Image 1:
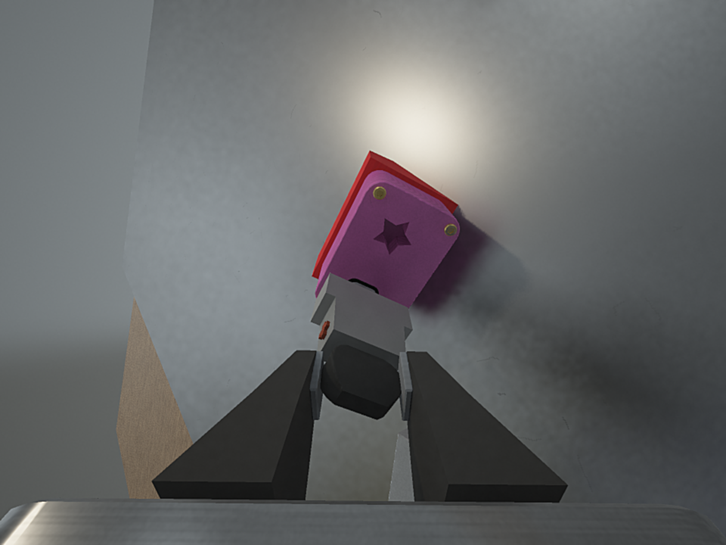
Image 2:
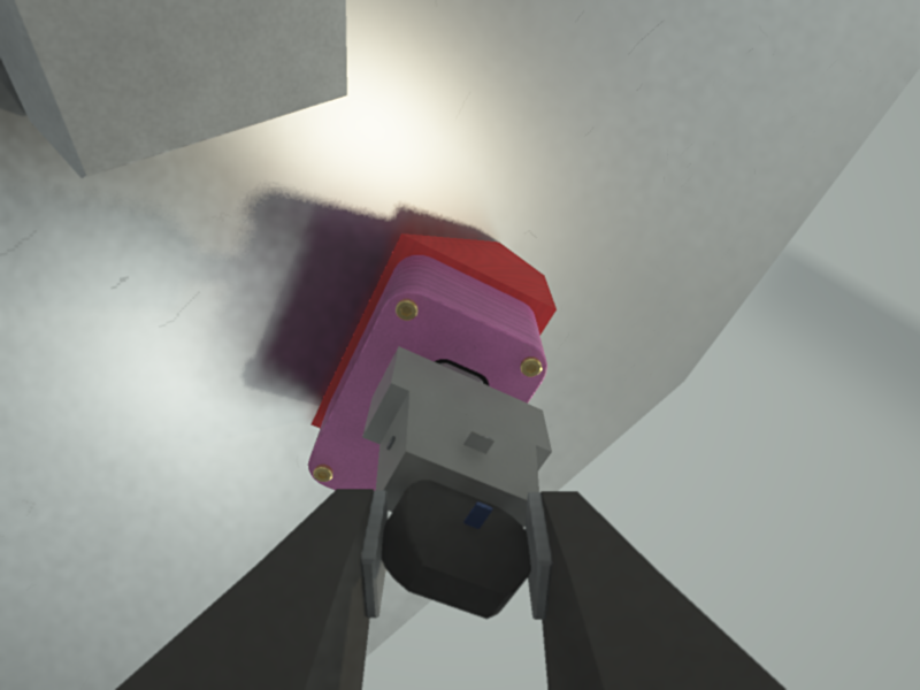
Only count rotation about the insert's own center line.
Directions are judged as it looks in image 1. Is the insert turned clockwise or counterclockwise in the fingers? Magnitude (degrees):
clockwise, 26.4°
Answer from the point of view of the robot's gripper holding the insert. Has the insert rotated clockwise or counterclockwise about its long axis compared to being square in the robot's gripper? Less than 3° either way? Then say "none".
clockwise
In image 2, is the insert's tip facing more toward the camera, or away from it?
away
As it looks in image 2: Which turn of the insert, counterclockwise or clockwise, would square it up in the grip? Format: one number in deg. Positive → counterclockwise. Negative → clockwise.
26.4
